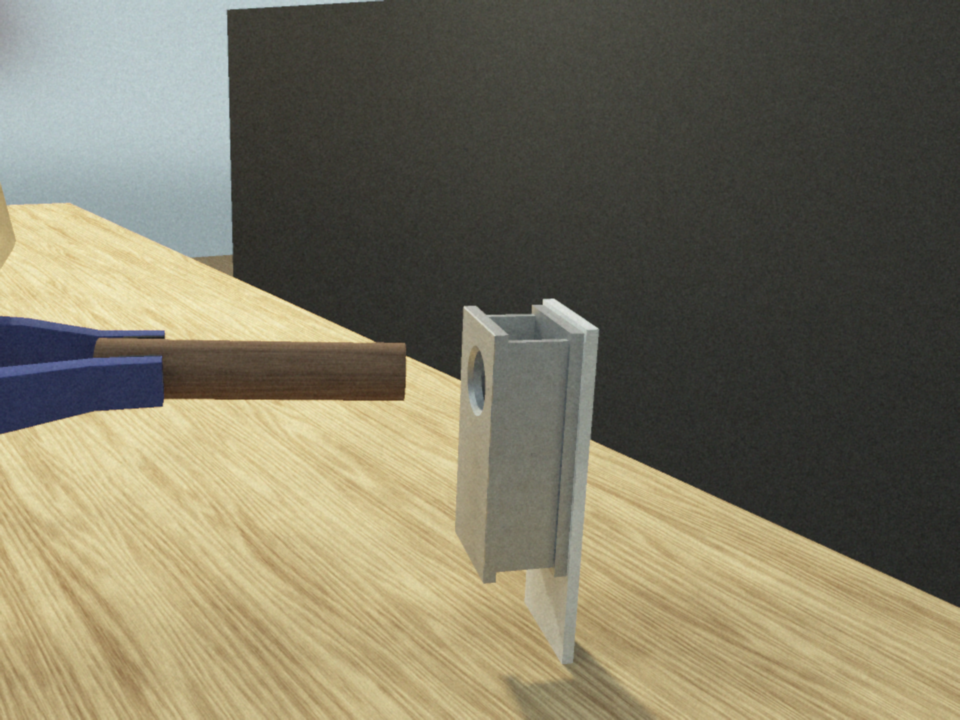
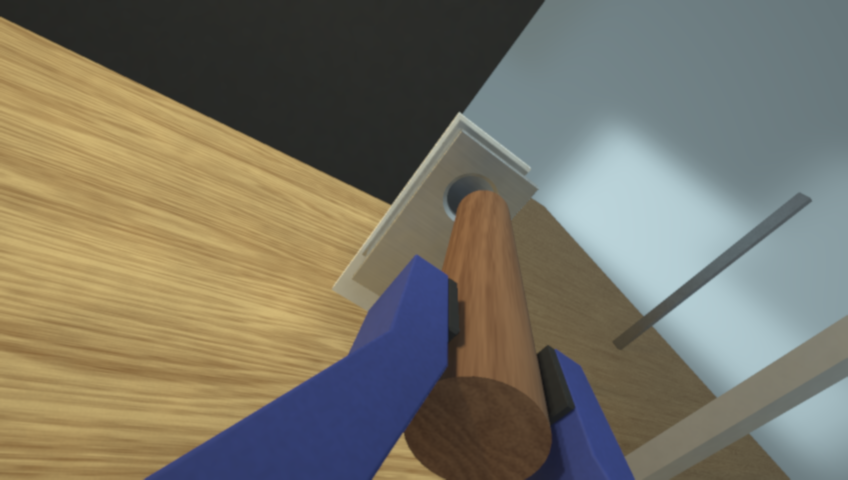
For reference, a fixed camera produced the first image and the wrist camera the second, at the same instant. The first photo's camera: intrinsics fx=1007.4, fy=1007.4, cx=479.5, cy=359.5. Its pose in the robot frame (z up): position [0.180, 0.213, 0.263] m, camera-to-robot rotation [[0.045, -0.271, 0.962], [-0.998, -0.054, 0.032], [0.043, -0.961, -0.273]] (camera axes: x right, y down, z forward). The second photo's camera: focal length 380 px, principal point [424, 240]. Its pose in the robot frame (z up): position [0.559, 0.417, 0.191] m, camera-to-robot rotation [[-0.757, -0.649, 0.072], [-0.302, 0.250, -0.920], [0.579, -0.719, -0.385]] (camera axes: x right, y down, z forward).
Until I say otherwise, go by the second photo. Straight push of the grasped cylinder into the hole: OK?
Not yet. Swing the grasped cylinder's back end 4 degrees right and 6 degrees to the far side, pivoting on its tip. Shift the grasped cylinder 4 mm left and 3 mm to the far side. Then push it straight in.
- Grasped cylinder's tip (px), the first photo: [404, 372]
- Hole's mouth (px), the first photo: [476, 380]
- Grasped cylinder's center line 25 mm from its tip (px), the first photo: [340, 371]
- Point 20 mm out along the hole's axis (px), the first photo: [427, 382]
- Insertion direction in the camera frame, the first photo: [0.97, -0.03, 0.26]
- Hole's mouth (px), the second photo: [470, 200]
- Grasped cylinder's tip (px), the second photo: [482, 216]
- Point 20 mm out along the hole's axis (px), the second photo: [472, 215]
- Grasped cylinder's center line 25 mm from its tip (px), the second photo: [482, 235]
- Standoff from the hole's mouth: 30 mm
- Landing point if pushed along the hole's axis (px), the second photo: [478, 193]
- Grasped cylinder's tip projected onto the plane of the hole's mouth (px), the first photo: [477, 369]
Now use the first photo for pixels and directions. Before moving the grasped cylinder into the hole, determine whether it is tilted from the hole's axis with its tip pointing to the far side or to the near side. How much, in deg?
7 degrees to the near side
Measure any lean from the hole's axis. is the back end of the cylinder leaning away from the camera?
yes
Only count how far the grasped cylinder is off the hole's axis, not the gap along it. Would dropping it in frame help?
Yes
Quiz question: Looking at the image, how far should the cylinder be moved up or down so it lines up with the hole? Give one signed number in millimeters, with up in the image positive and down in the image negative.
-4 mm
